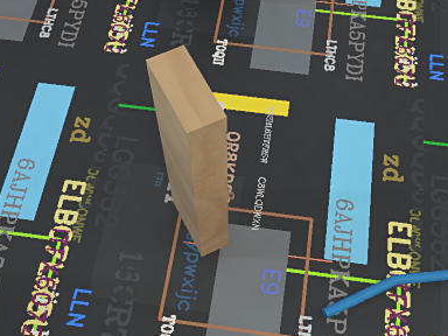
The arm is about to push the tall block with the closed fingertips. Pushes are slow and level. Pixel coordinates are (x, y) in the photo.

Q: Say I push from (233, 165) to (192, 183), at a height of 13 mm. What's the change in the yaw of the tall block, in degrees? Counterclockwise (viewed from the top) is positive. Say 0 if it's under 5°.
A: 14
